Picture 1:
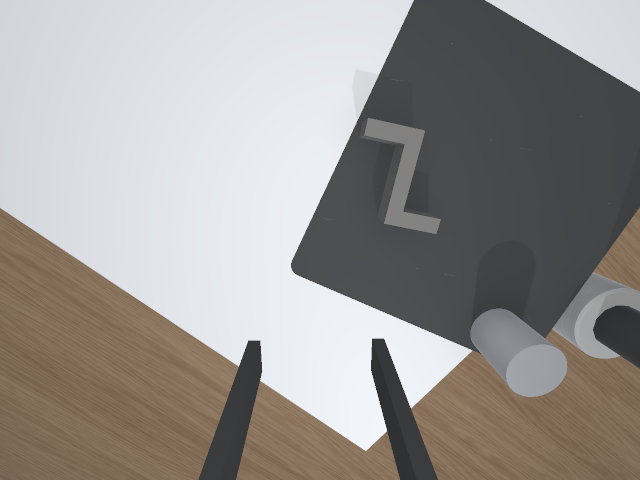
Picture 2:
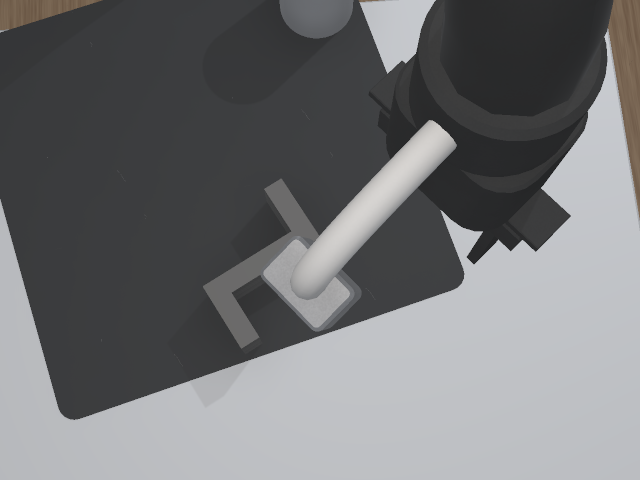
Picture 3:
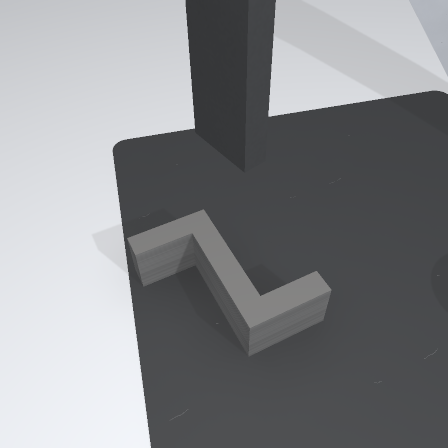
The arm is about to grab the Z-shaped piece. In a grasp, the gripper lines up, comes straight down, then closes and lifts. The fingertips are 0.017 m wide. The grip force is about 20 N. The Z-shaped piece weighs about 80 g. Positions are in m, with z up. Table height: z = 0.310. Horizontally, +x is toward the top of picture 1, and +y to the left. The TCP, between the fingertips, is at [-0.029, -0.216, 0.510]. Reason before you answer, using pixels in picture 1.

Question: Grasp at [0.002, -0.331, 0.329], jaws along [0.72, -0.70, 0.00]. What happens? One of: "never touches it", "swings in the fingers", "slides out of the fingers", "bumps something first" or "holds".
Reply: Open fingertips: [407, 238] and [447, 201]
Their height above the table: 0.019 m
Way in: clear.
The fingers overlap it by 0.016 m from their tips.
Width at the pads: 0.024 m
Once gripped, the pads press on it head-on.
Weight: about 80 g
Center of mass: [399, 177], 0.054 m horizontally from the middle of where it's gripped
The pads can hold that.
Answer: holds
